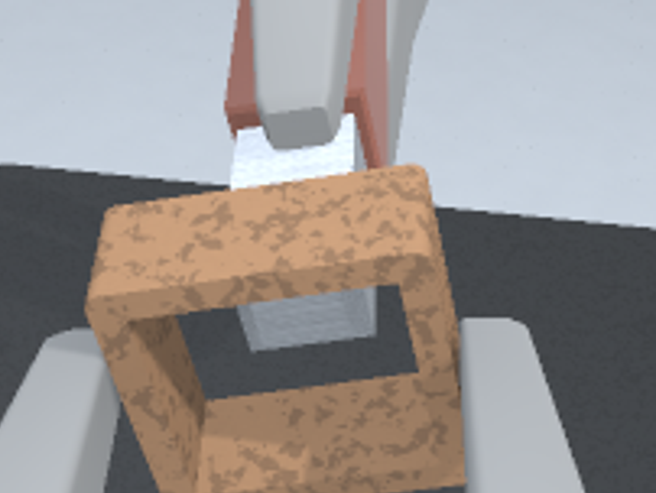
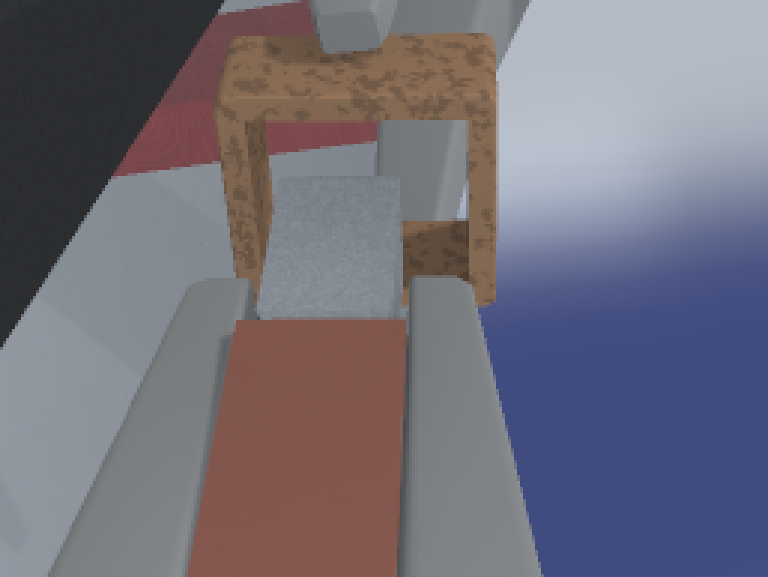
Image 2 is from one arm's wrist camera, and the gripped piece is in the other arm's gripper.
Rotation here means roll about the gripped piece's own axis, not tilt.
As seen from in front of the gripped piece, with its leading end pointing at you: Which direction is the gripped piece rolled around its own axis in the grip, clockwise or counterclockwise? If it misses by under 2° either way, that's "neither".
Clockwise
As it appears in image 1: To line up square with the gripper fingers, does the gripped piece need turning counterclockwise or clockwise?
Clockwise
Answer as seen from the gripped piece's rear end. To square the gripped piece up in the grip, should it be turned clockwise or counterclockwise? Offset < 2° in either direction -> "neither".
Clockwise
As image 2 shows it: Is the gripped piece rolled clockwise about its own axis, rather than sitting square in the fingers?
Yes
